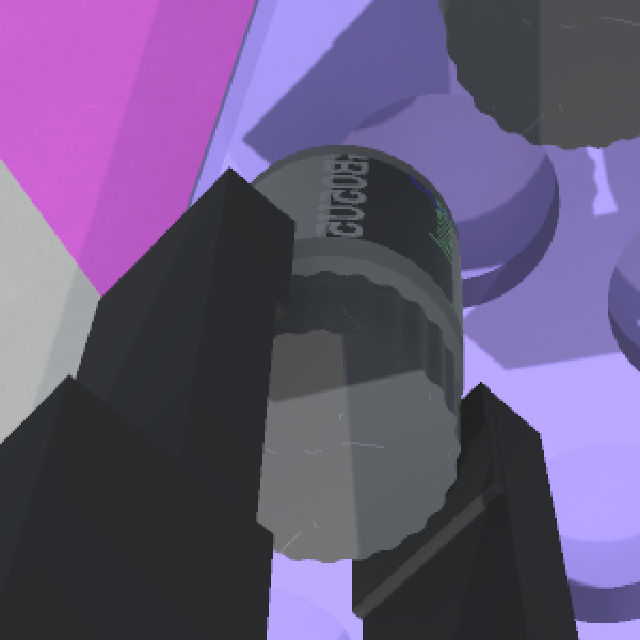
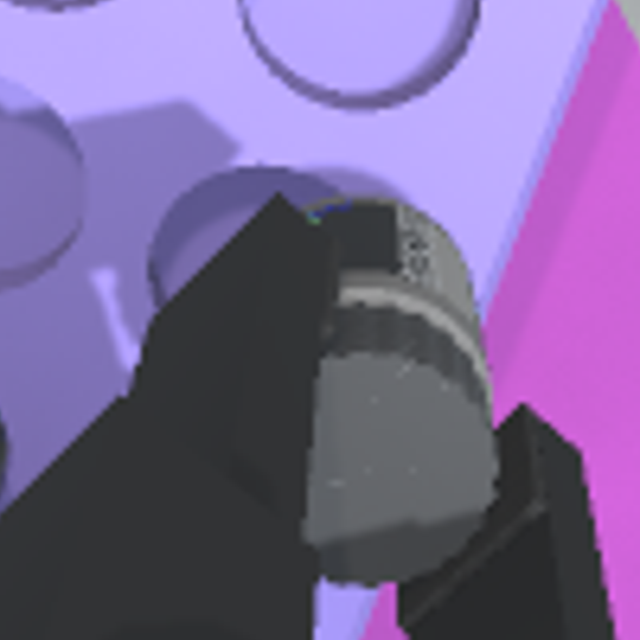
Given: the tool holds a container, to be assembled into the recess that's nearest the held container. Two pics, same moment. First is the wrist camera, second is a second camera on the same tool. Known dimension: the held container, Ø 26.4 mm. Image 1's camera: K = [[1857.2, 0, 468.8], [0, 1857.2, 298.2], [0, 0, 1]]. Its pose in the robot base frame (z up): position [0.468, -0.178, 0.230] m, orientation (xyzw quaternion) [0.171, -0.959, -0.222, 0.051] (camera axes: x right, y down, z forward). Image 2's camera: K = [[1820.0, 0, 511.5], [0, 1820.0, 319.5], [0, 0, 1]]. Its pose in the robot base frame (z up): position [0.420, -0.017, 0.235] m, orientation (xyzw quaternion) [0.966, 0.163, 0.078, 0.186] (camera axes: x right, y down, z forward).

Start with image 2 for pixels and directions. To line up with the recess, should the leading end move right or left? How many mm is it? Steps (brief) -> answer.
Leading end at [359, 295], recess at [265, 274]
Gap along the axis ≈ 9.7 mm
Pushed straight in, it lands at [358, 265]
Its miss has a component of 92.5 px right
Scale that way ≈ 8.3 px/mm
Offset = 92.5 / 8.3 = 11.1 mm
Answer: left, 11.1 mm
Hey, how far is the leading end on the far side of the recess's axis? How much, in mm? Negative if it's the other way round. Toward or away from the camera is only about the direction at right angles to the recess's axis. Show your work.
Image 2: leading end at [359, 295], recess at [265, 274]
Image 1: leading end at [343, 246], recess at [441, 205]
Let g be the gap along the axis, d the offset away from image 2's camera, and s the offset to the right in image 2
s ≈ 11.1 mm
In image 2 it looks 1.4 mm out along the axis: 0.36 g + 0.93 d - 0.06 s = 1.4
In image 1 it looks 4.4 mm out along the axis: 0.4 g - 0.91 d - 0.08 s = 4.4
Solving: g = 9.7 mm, d = -1.5 mm
Answer: -1.5
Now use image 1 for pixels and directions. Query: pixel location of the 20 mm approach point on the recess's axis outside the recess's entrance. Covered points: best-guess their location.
[443, 278]
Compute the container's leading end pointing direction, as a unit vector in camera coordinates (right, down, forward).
[-0.02, -0.44, 0.90]
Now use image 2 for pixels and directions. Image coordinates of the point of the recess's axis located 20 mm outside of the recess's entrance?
[259, 340]
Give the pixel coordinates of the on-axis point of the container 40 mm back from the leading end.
[364, 450]
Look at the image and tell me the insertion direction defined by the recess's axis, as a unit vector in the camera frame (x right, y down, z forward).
[-0.09, -0.39, 0.92]
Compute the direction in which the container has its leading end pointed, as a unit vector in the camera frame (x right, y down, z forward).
[-0.09, -0.39, 0.92]
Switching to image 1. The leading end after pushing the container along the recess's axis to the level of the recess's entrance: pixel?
[346, 211]
